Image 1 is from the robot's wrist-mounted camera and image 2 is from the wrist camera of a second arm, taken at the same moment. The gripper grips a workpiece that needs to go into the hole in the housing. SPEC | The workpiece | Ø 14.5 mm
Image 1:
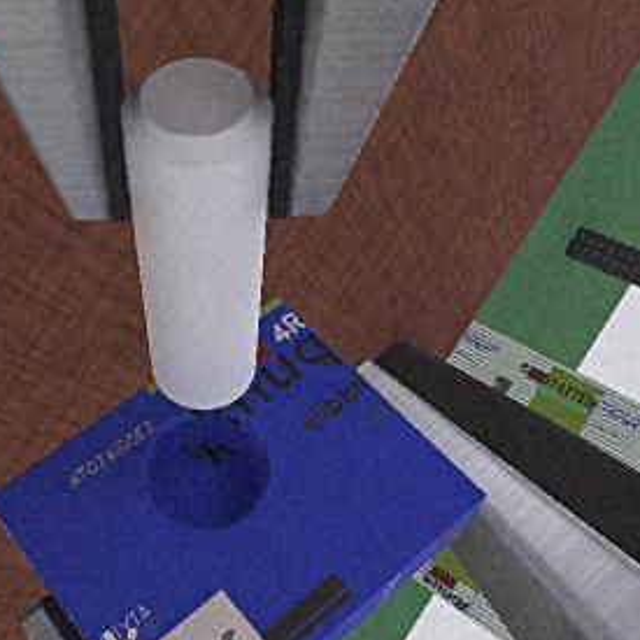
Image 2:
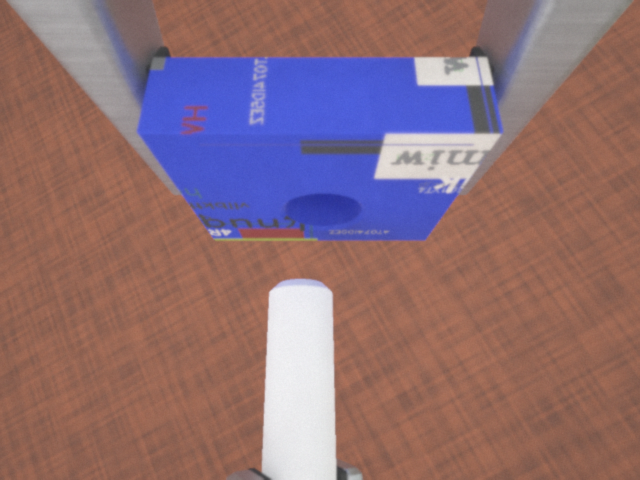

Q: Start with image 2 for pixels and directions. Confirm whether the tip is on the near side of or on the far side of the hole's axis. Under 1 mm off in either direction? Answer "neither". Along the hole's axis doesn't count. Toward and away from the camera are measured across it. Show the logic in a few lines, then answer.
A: Image 2: tip at (301, 285), hole at (322, 214)
Image 1: tip at (203, 370), hole at (204, 467)
Let g be the gap along the axis, d the offset away from image 2's camera, and s the offset to the right in image 2
s ≈ -5.0 mm
In image 2 it looks 16.5 mm out along the axis: 0.9 g + 0.43 d + 0.01 s = 16.5
In image 1 it looks 0.1 mm across the axis (right is positive): -0.6 d - 0.8 s = 0.1
Solving: g = 15.3 mm, d = 6.5 mm
So: far side
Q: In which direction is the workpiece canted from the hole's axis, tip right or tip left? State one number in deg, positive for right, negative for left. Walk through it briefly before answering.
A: Tip at (301, 285)
30 mm back along its center line: (299, 428)
If it were straight, that would be at (298, 428)
The difference has a component of 1.3 px right
At about 4.91 px/mm, that's 1.3 / 4.91 = 0.3 mm
Its tail end leans asin(0.3 / 30) = 1° that way, so its tip points left
So: -1
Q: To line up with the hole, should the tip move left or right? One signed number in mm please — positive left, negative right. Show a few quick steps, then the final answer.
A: Tip at (301, 285), hole at (322, 214)
Gap along the axis ≈ 15.4 mm
Pushed straight in, it lands at (302, 225)
Its miss has a component of 20.6 px left
Scale that way ≈ 4.15 px/mm
Offset = 20.6 / 4.15 = 5.0 mm
So: -5.0
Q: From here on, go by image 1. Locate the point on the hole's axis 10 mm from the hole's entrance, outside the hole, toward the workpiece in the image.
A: (204, 439)
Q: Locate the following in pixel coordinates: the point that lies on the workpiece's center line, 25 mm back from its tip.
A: (201, 264)
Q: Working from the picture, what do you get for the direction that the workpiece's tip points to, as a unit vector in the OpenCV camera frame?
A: [0.02, 0.54, 0.84]
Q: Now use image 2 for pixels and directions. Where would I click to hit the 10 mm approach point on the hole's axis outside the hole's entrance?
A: (323, 254)
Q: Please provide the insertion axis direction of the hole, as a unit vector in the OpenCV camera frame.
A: [0.00, -0.93, 0.37]
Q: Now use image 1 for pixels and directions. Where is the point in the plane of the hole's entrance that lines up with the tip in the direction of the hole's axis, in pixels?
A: (204, 420)
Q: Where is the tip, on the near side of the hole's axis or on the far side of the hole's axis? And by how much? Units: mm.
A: 8.1 mm to the far side
